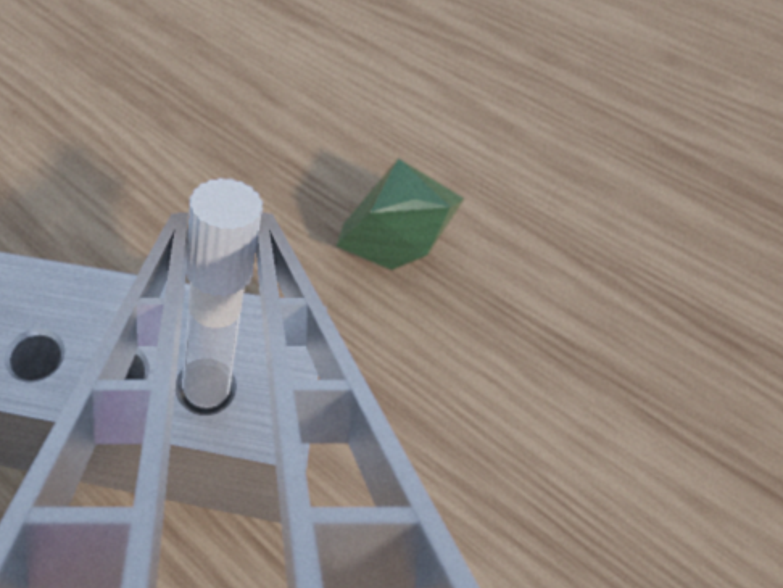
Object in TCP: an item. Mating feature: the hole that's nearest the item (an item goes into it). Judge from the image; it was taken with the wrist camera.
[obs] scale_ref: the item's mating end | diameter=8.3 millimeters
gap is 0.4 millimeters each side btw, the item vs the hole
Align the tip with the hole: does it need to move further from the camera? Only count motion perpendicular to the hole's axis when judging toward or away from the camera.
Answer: yes

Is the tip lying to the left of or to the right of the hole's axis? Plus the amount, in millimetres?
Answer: 0.0 mm

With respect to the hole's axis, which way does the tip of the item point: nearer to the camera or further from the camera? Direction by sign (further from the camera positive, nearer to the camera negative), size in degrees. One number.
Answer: -6.8

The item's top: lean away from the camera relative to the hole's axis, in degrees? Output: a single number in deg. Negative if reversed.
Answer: 6.8

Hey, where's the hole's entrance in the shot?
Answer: (205, 386)

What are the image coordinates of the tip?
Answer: (205, 388)

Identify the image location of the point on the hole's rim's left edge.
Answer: (179, 387)

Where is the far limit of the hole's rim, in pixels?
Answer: (205, 362)

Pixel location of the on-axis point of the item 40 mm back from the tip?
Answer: (224, 220)

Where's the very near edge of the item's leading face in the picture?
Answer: (206, 407)

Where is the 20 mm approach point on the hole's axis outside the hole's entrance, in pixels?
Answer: (204, 322)

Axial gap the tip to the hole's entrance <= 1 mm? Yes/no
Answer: yes

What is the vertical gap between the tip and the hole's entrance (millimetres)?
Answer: 0.7 mm

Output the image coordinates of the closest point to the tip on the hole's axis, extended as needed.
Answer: (205, 384)

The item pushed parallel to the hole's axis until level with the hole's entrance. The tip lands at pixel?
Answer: (205, 390)
